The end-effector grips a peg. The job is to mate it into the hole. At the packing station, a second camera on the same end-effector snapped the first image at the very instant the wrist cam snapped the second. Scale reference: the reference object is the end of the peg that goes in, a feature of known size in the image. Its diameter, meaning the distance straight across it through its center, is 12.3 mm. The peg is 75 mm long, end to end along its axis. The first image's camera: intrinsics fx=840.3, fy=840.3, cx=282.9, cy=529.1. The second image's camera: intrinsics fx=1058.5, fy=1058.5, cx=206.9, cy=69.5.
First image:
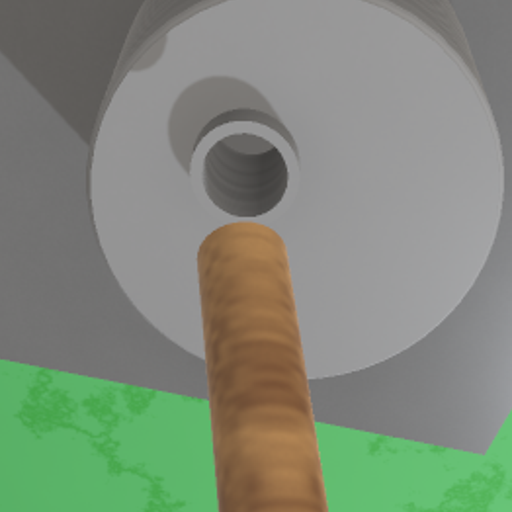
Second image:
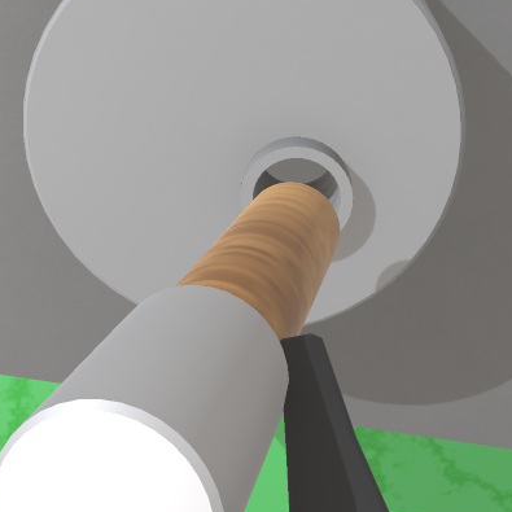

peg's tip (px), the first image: (242, 258)
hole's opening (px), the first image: (244, 176)
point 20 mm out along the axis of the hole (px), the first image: (237, 249)
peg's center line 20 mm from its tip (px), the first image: (256, 373)
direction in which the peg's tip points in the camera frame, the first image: [-0.11, -0.87, 0.49]
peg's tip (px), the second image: (291, 229)
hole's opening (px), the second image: (296, 199)
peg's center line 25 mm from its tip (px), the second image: (255, 285)
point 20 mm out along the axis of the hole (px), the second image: (296, 262)
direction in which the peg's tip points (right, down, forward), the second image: [0.23, -0.09, 0.97]
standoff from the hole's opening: 16.9 mm
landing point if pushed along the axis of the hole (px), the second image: (292, 179)
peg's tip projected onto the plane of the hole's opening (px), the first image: (247, 197)
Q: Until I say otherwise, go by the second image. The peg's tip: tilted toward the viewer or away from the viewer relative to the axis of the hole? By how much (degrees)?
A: 11 deg away
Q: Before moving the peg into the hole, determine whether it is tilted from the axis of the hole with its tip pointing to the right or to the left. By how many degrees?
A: 8 deg right
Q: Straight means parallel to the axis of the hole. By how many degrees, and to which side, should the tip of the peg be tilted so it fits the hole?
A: 8° to the left
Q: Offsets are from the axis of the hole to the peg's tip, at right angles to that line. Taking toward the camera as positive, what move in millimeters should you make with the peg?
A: -3.0 mm
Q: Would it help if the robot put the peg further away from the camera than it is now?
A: Yes
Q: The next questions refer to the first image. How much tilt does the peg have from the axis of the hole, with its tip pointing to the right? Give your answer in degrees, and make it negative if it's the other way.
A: -9
